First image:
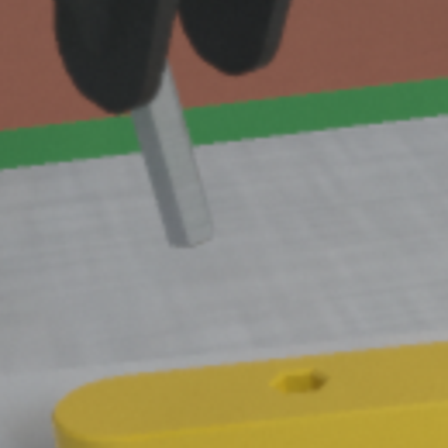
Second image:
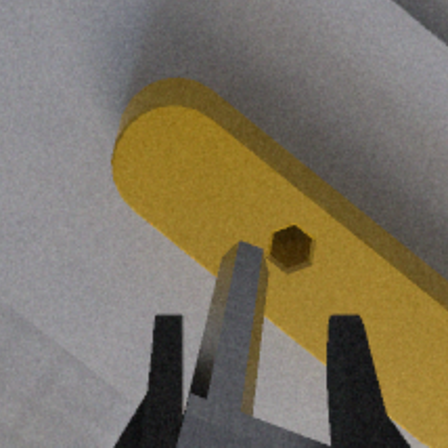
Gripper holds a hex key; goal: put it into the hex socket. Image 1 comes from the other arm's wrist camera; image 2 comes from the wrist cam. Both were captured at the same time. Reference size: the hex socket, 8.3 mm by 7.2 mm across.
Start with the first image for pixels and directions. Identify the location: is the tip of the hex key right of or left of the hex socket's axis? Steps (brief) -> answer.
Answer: Tip at [192, 239], hex socket at [299, 380]
Gap along the axis ≈ 24.1 mm
Pushed straight in, it lands at [209, 385]
Its miss has a component of 89.4 px left
Scale that way ≈ 6.51 px/mm
Offset = 89.4 / 6.51 = 13.7 mm
=> left
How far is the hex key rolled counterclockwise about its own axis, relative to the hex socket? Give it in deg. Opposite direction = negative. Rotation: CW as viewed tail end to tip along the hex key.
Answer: 23
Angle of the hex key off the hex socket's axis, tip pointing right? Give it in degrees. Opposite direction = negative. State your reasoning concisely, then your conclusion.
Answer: Tip at [192, 239]
20 mm back along its center line: [156, 111]
If it were straight, that would be at [177, 108]
The difference has a component of 21.4 px left
At about 7.05 px/mm, that's 21.4 / 7.05 = 3.0 mm
Its tail end leans asin(3.0 / 20) = 9° that way, so its tip points right
=> 9
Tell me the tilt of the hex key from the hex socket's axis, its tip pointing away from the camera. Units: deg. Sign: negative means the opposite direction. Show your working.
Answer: Tip at [192, 239]
20 mm back along its center line: [156, 111]
If it were straight, that would be at [177, 108]
The difference has a component of 0.2 px toward the camera
At about 2.03 px/mm, that's 0.2 / 2.03 = 0.1 mm
Its tail end leans asin(0.1 / 20) = 0° that way
=> 0
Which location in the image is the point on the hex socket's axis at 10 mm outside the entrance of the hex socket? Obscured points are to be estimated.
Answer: [293, 321]
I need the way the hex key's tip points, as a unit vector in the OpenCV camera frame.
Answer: [0.18, 0.85, 0.49]
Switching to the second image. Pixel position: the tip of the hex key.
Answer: [245, 263]
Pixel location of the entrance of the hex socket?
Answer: [291, 248]
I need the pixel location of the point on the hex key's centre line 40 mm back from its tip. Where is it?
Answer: [218, 417]
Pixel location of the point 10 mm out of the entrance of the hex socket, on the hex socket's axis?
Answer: [296, 278]
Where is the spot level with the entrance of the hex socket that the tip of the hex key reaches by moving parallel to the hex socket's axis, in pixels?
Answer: [239, 194]
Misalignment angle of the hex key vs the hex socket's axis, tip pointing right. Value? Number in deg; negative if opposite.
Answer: 6
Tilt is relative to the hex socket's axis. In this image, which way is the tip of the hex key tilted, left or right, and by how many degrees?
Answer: Right, 6 degrees
